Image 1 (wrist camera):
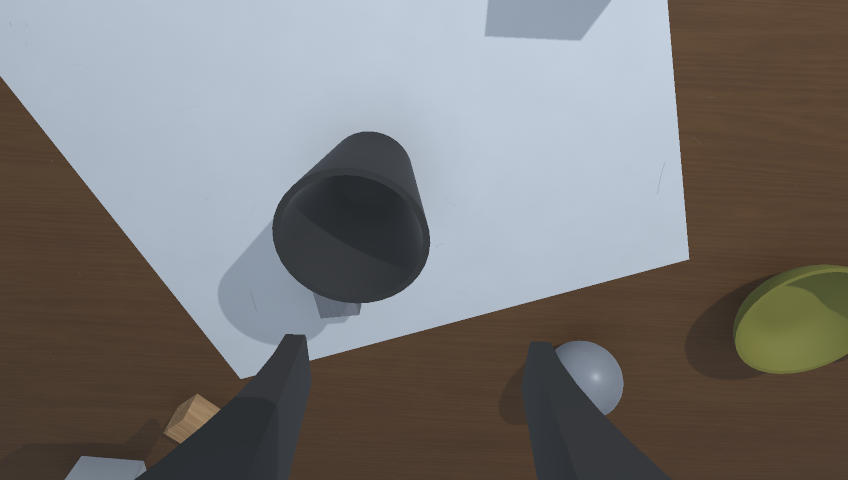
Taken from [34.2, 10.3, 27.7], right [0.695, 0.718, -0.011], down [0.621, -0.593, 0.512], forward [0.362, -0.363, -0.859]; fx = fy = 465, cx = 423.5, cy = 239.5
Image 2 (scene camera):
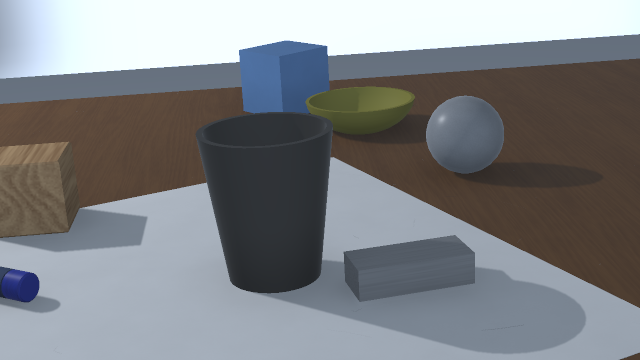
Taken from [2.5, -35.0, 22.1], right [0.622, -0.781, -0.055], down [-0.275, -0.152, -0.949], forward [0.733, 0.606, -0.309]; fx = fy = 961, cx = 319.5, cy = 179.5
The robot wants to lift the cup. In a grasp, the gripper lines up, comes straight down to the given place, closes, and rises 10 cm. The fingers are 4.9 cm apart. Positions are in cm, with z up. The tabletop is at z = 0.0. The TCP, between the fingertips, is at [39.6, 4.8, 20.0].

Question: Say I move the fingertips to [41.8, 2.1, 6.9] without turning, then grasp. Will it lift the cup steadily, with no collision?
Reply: Yes.

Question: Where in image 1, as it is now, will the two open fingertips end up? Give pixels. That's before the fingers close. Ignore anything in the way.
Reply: [368, 216] and [465, 219]

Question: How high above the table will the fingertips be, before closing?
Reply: 6.9 cm
